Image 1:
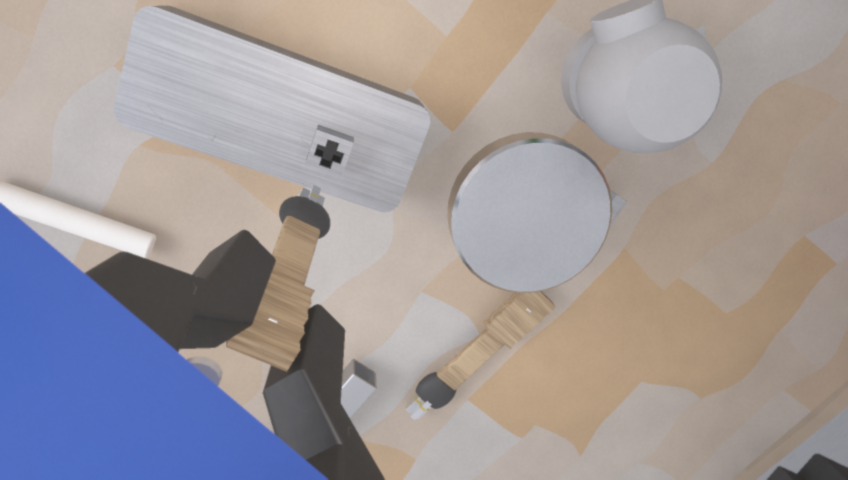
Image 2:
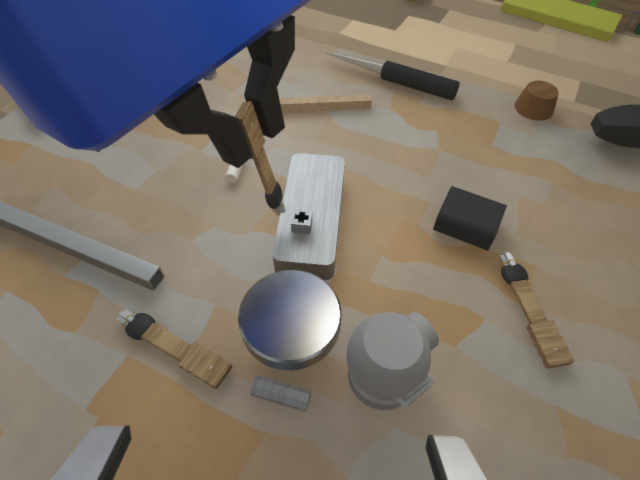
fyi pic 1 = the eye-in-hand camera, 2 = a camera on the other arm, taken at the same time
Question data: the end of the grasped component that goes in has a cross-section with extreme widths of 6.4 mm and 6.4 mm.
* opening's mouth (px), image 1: (329, 154)
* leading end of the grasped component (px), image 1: (312, 195)
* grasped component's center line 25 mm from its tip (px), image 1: (296, 244)
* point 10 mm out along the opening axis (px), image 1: (327, 163)
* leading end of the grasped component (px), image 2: (279, 211)
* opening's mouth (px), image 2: (301, 217)
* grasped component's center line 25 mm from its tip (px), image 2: (266, 176)
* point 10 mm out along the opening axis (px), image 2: (301, 204)
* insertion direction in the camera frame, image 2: [-0.01, 0.60, 0.80]
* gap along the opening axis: 2.5 mm
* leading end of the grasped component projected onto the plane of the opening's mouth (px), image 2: (280, 214)
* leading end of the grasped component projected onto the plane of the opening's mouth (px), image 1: (313, 192)

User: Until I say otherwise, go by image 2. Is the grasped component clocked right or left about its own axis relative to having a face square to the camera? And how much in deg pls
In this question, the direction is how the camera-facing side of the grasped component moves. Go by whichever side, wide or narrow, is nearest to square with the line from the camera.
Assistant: 32° left

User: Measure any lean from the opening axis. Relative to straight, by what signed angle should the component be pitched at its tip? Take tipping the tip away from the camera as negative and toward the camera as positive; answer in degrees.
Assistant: -4°

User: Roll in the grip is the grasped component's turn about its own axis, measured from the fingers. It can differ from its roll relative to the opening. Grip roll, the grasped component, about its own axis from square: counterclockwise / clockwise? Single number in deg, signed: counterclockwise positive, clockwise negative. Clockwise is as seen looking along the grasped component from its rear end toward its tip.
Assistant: 25

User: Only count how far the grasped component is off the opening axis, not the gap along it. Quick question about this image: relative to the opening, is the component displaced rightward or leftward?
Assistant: It's displaced leftward.

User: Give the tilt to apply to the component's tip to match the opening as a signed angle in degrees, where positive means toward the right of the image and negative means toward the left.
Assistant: -11°

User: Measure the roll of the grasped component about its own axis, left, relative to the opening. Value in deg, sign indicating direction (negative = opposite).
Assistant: 8

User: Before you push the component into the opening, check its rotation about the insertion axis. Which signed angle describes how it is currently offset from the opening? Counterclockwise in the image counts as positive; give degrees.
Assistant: -8°

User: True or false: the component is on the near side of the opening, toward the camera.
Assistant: False

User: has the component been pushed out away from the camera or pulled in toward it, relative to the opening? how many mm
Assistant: pushed out away from the camera, 3.0 mm

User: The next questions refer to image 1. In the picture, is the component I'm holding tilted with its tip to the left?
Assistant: No

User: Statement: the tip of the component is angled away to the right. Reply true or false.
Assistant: true
